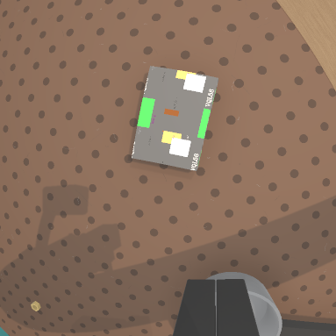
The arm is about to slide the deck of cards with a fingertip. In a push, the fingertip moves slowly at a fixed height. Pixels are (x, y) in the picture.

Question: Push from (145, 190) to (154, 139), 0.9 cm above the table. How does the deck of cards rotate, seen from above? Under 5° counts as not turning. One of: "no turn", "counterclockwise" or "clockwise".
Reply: clockwise
